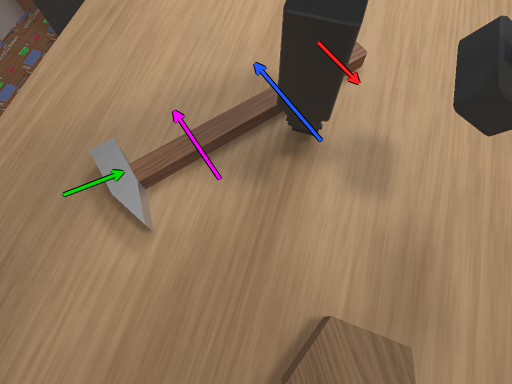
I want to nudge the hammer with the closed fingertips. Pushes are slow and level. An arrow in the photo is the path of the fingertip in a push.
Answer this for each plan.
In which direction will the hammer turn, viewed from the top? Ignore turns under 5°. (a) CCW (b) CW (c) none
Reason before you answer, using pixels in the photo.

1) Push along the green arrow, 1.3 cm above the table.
Center of mass: (146, 167)
Path: (64, 194) to (121, 172)
Looking along the push, its line passes 0.2 cm left of the center of mass.
That leaves almost no lever to turn it.
Answer: c
